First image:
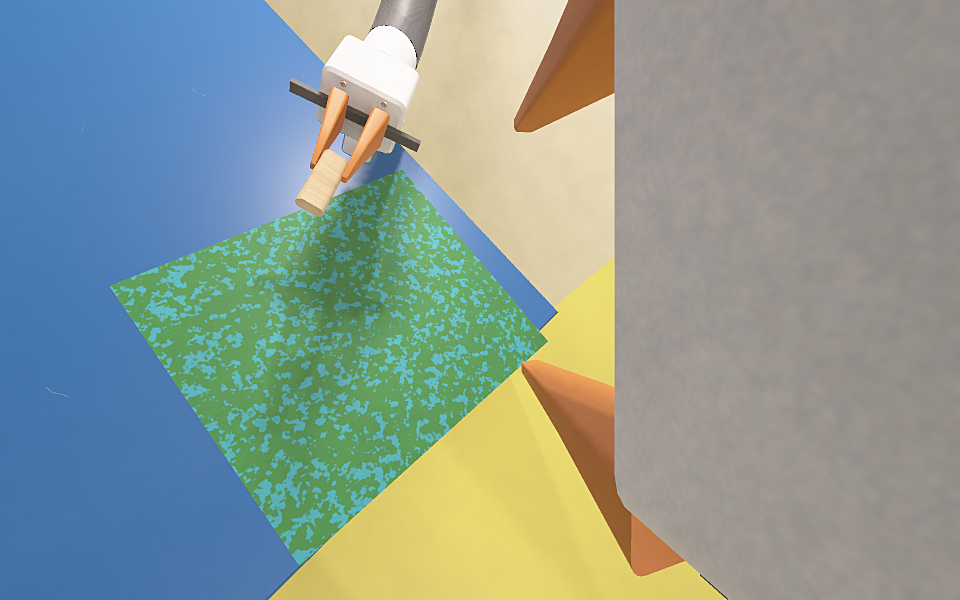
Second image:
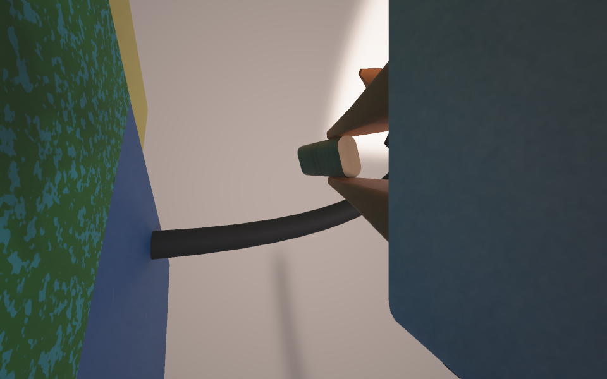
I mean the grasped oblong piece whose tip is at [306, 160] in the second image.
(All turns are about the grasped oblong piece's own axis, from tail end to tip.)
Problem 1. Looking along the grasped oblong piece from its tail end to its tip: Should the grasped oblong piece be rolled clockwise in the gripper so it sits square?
yes
